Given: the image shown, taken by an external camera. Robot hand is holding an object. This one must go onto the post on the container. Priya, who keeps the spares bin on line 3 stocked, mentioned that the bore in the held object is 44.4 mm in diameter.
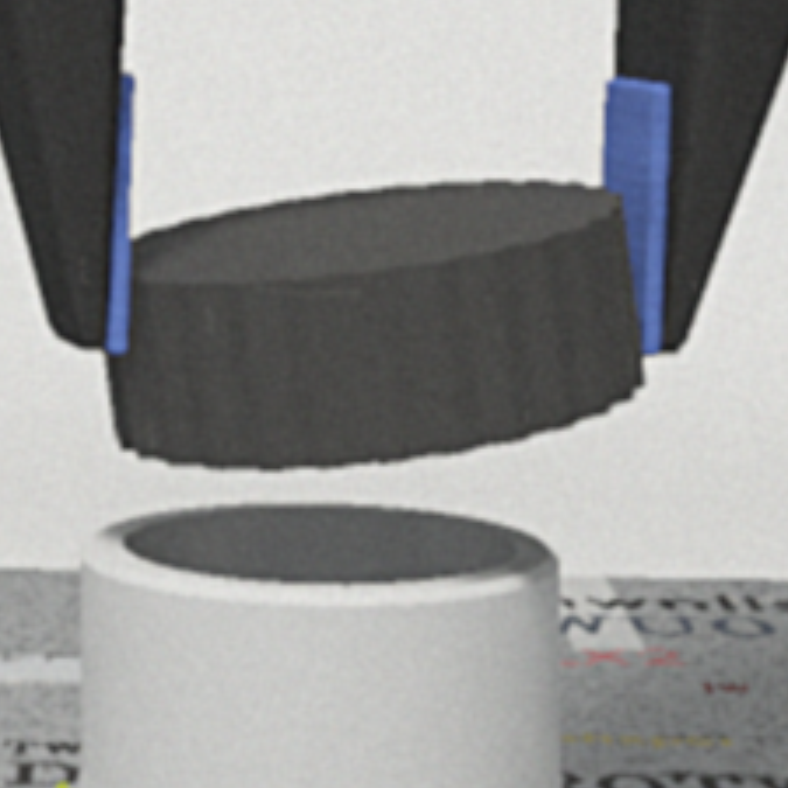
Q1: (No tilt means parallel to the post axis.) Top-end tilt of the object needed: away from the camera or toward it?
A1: The top end needs tilting 3° away from the camera.

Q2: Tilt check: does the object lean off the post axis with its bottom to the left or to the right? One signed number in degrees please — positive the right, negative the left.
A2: 7

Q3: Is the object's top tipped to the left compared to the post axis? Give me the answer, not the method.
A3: yes

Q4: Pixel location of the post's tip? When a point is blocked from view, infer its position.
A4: (317, 544)

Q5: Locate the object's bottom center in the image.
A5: (377, 406)

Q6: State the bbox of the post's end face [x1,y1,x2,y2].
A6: [89, 502, 549, 592]

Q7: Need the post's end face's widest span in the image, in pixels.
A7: 460

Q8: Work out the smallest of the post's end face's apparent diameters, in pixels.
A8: 91

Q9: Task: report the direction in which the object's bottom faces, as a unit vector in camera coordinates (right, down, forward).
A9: [0.14, 0.99, 0.07]

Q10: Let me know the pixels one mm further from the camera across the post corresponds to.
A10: 2.2

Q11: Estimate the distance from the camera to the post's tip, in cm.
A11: 32.1 cm

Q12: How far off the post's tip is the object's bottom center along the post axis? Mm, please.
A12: 12 mm

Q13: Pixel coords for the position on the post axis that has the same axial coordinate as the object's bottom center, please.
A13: (317, 408)

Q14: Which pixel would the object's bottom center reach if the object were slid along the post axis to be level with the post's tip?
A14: (377, 542)

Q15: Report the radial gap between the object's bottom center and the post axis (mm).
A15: 6
